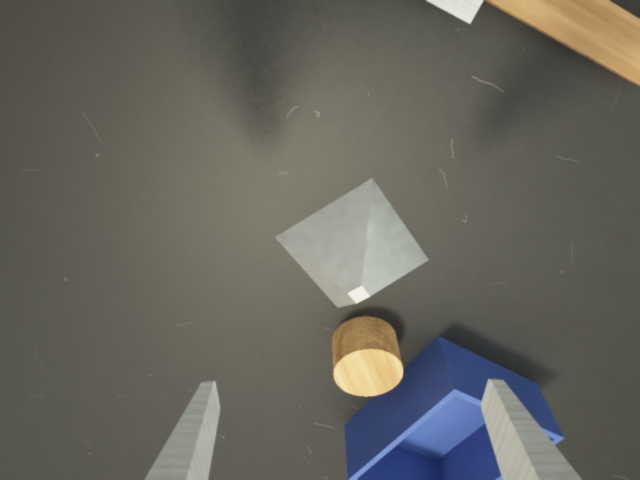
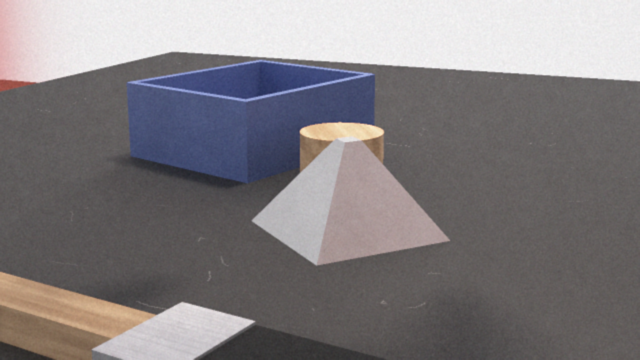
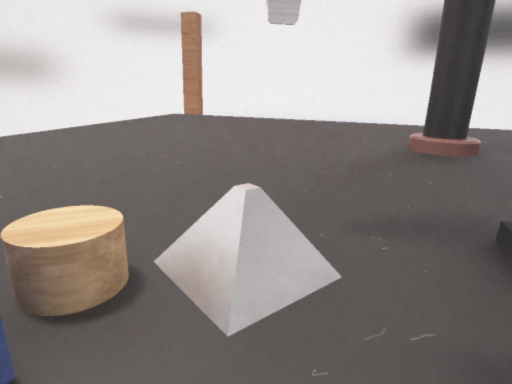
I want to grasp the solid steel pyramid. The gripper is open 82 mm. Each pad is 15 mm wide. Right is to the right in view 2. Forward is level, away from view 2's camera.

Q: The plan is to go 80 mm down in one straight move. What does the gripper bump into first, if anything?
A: Nothing
